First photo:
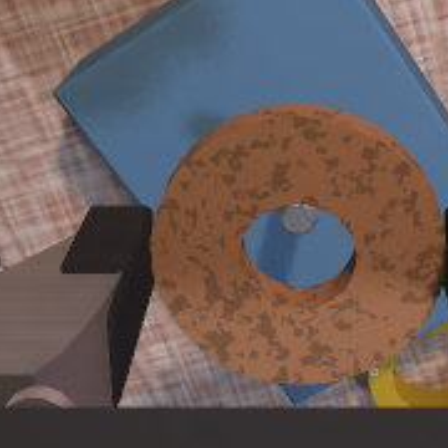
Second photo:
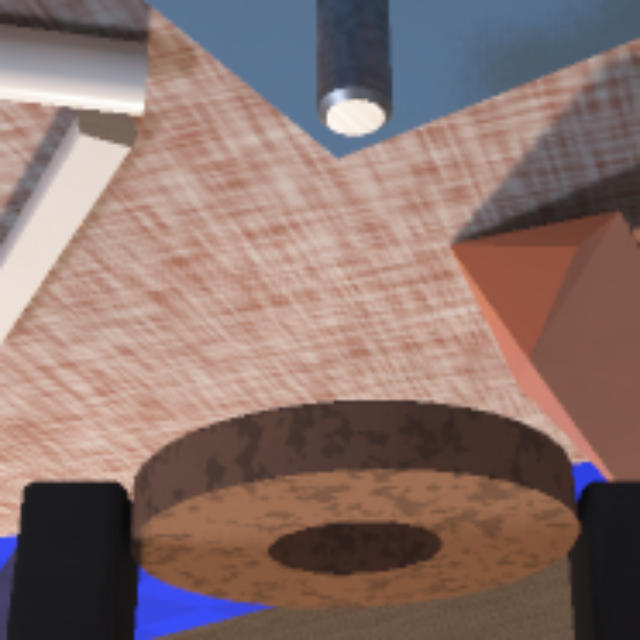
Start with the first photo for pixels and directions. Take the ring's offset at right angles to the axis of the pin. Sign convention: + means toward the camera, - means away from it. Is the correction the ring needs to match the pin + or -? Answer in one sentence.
The correction is -.

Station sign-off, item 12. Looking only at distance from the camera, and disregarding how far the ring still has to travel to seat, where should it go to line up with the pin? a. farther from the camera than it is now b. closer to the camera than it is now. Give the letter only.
a

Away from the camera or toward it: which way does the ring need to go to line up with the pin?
away
